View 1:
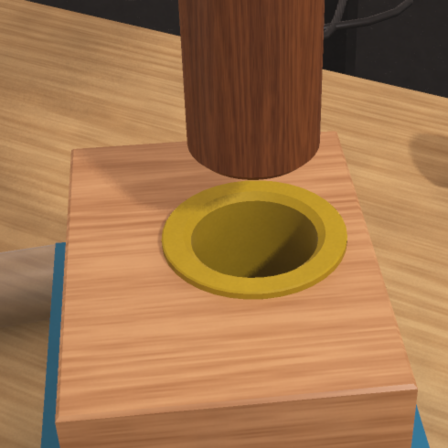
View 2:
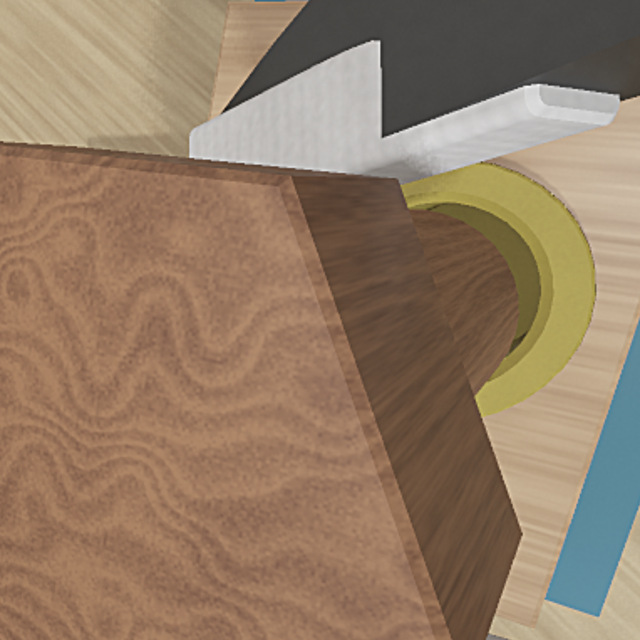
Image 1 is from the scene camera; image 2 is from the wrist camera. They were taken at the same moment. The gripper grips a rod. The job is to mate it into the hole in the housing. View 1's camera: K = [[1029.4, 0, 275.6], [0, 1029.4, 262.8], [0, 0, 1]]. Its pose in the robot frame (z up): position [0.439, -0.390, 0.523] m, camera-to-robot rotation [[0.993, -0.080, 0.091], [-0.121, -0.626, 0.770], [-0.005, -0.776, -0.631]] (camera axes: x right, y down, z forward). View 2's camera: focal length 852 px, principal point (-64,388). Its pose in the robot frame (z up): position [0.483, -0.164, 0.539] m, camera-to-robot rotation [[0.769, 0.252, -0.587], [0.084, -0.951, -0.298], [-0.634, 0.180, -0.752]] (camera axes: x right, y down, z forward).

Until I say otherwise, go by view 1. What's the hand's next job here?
It's lined up and straight, so guide it straight in.
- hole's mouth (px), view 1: (254,232)
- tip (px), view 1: (253,147)
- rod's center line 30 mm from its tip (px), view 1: (252,29)
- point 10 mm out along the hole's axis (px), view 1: (253,199)
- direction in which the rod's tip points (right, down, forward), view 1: [0.00, 0.78, 0.63]
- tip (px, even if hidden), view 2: (399,310)
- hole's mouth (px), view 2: (429,294)
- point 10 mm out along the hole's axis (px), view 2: (417,300)
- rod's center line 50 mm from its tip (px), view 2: (301,361)
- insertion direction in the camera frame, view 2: [0.63, -0.18, 0.75]
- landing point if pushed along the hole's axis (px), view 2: (431,294)
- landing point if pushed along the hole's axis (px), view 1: (255,231)

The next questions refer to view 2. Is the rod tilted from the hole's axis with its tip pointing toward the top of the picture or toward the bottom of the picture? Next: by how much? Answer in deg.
0°
